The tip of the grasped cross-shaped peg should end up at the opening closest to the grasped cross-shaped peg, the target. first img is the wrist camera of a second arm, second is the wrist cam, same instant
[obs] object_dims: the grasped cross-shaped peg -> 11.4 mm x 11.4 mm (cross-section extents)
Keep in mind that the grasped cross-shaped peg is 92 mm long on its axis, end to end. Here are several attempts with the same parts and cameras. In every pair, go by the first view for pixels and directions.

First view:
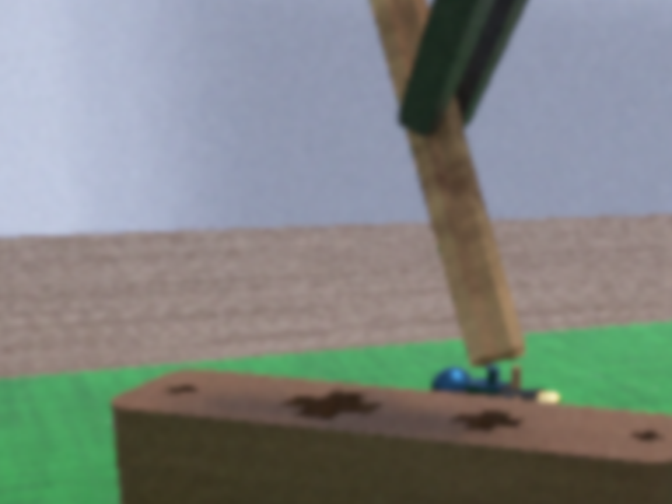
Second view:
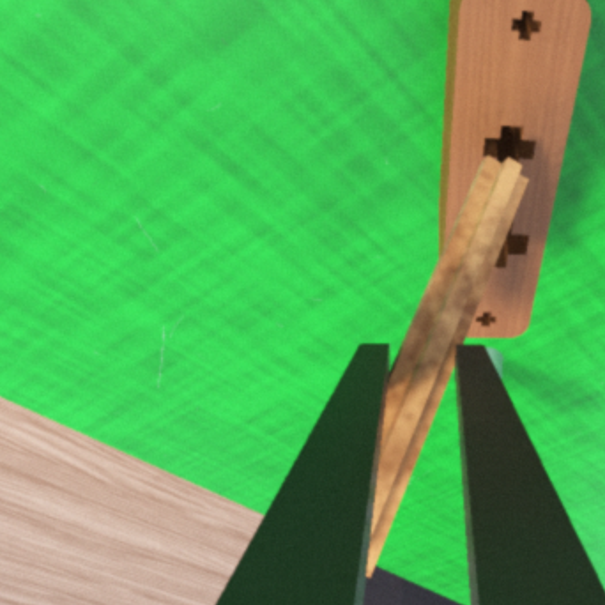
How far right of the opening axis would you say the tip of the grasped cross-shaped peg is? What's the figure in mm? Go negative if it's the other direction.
2.0
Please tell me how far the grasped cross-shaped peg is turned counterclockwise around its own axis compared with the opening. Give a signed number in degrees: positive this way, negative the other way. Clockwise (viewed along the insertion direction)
-22.4
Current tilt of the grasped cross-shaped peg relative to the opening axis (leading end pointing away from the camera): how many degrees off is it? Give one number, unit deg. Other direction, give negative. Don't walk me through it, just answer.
-28.4
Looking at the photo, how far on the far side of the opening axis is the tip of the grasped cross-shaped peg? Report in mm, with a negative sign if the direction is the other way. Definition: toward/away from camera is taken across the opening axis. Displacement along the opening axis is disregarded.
1.7
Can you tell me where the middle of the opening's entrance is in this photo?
(487, 420)
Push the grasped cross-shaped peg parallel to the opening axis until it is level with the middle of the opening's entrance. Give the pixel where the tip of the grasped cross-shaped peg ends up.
(498, 417)

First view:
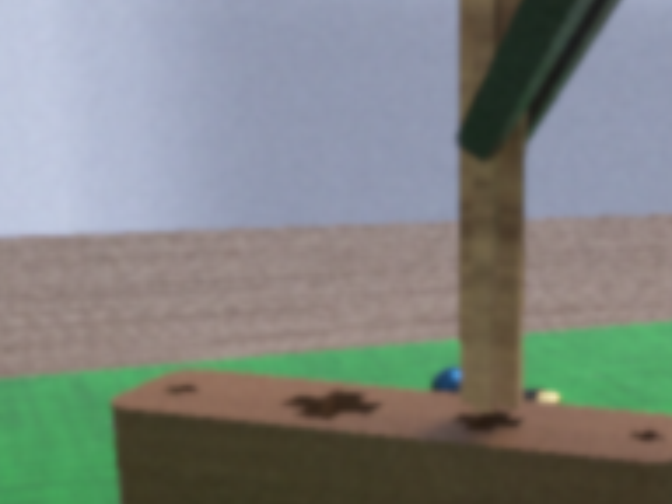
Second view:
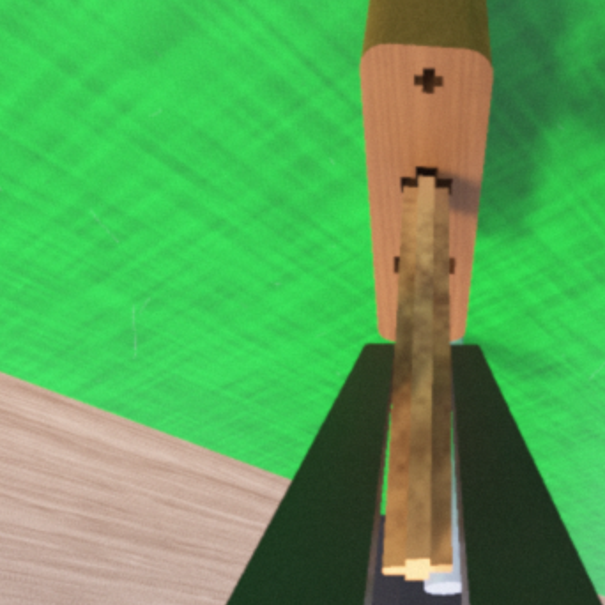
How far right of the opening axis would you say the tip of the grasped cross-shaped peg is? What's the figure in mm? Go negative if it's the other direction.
0.7
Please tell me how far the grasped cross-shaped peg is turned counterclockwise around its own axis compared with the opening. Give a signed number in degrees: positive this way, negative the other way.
0.0
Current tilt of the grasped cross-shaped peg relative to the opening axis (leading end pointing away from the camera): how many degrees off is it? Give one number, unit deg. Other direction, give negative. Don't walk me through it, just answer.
0.0
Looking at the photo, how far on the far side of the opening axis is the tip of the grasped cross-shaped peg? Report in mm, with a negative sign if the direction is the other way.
-0.2
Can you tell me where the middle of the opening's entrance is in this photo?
(487, 420)
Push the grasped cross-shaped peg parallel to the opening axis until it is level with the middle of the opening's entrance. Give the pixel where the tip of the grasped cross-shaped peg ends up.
(491, 420)
